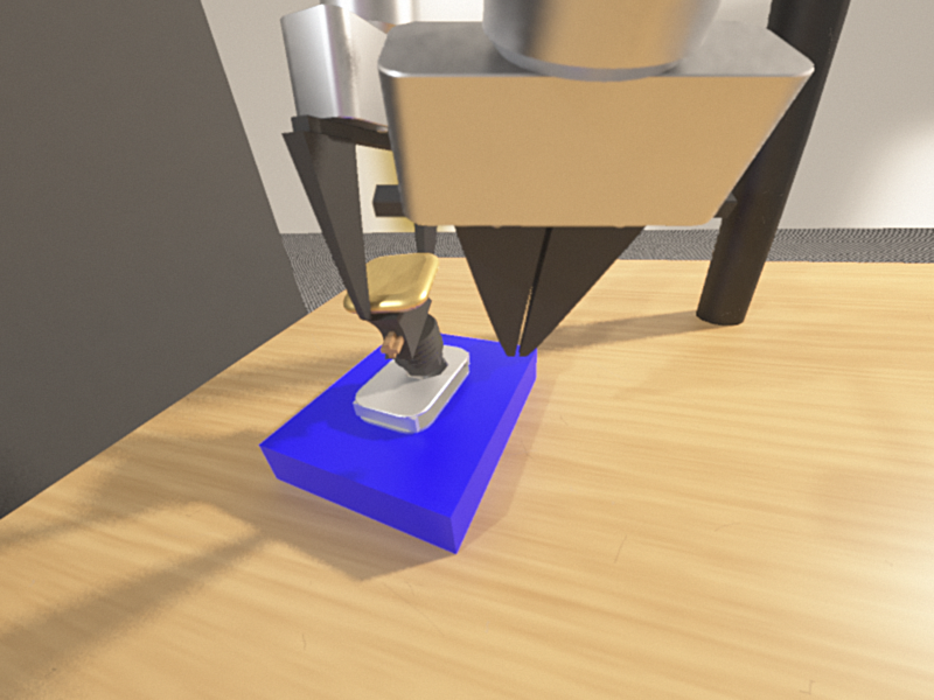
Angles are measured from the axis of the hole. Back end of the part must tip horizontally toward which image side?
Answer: Right
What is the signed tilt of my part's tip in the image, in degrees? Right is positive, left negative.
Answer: 8°
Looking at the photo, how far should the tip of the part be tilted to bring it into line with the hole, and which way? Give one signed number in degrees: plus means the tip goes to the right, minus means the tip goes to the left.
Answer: -8°
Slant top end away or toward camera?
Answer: away
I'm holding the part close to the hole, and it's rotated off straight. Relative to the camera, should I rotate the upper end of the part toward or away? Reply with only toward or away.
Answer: away
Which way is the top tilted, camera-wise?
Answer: Toward the camera.
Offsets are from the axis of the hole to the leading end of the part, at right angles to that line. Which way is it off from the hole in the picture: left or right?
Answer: Left
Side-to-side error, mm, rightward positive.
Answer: -1.4 mm
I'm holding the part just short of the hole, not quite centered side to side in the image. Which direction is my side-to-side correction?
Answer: Rightward.
